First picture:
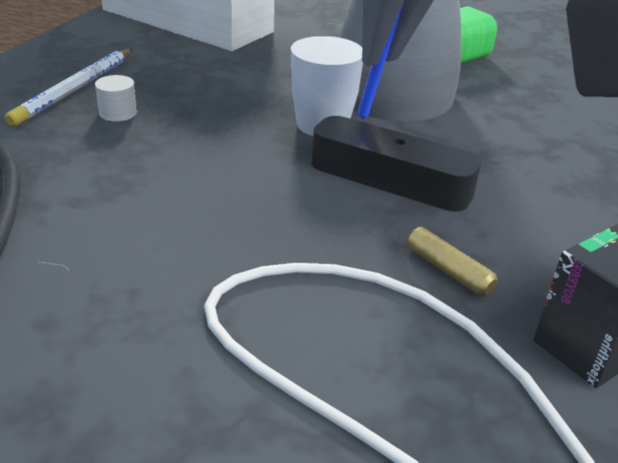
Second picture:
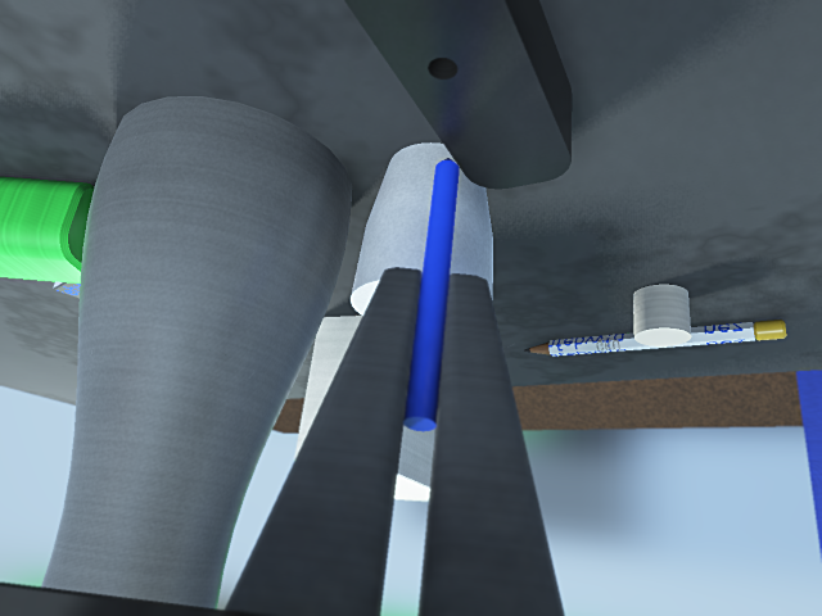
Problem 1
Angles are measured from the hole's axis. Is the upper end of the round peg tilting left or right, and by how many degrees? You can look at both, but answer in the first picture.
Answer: Right, 9 degrees

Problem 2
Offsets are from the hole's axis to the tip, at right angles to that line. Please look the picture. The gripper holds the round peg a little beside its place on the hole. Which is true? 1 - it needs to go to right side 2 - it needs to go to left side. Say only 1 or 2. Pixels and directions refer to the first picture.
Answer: 1

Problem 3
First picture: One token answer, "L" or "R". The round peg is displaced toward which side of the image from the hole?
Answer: L

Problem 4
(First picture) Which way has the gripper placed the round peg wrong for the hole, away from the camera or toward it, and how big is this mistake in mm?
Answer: Away from the camera, 15.9 mm.

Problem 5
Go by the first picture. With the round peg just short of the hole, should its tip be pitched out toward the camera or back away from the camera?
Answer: Out toward the camera
